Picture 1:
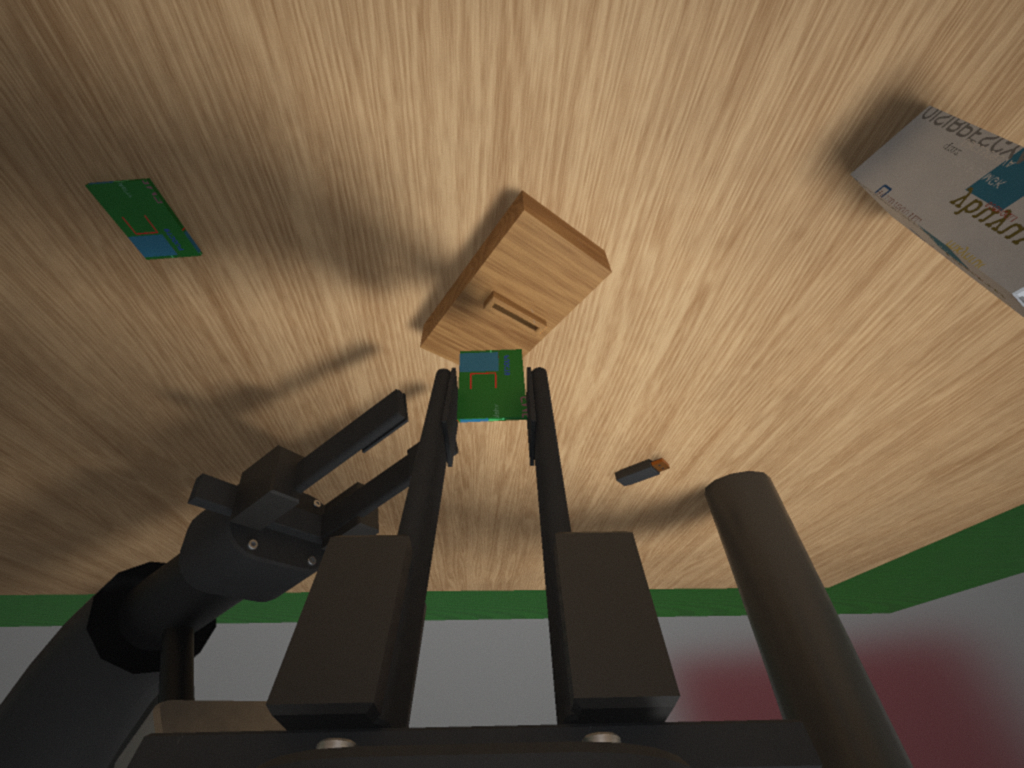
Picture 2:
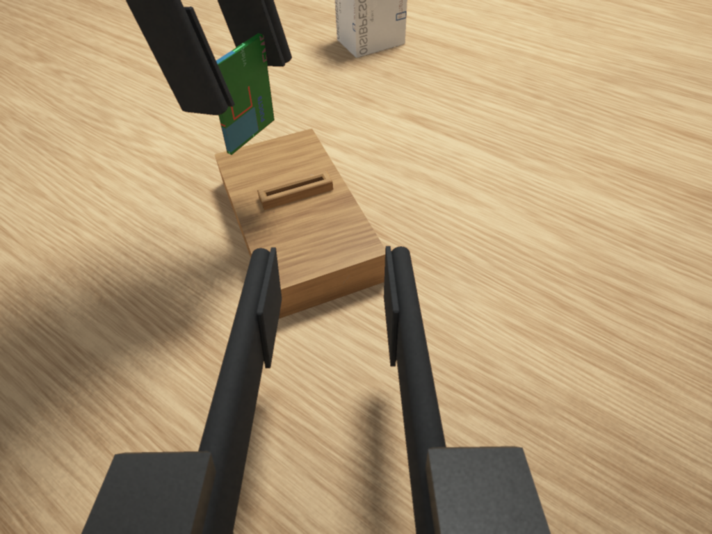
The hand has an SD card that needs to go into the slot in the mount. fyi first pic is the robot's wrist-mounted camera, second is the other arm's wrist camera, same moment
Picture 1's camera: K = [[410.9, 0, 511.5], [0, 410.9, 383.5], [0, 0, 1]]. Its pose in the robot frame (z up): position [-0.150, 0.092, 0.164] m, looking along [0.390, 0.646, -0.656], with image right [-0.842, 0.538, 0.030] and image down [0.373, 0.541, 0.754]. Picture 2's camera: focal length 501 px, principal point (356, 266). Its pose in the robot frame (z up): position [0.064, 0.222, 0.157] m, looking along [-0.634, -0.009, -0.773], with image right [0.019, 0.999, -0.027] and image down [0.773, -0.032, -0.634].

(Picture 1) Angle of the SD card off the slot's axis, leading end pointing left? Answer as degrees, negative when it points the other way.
+1
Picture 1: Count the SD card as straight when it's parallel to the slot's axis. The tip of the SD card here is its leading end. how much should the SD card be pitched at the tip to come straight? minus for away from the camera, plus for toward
-2°
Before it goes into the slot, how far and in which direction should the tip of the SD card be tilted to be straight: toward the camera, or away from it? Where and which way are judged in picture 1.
2° away from the camera
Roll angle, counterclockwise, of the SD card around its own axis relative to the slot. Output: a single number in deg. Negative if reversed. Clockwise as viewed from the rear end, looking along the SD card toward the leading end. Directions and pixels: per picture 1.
+36
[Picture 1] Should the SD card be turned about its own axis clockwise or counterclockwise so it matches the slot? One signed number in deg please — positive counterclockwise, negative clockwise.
-36
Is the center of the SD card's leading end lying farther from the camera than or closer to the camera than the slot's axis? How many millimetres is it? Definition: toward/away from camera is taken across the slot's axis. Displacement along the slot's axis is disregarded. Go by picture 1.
closer, 7.0 mm
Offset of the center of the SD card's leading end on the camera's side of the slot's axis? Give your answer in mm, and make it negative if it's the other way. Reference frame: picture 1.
+7.0
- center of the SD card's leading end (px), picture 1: (491, 351)
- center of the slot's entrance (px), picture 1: (515, 318)
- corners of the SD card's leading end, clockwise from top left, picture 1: (459, 350), (521, 348), (521, 352), (460, 354)
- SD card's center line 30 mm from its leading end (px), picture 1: (492, 415)
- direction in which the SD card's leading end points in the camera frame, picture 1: [-0.05, -0.78, 0.63]
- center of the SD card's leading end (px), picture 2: (251, 136)
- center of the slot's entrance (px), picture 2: (294, 185)
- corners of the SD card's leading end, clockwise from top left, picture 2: (227, 153), (270, 118), (274, 120), (231, 155)
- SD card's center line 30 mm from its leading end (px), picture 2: (237, 55)
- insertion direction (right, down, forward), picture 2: [0.03, 0.63, 0.77]
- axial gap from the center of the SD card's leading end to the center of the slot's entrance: 27.9 mm
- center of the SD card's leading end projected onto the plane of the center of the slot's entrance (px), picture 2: (264, 194)
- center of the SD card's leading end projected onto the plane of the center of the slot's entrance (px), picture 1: (491, 306)
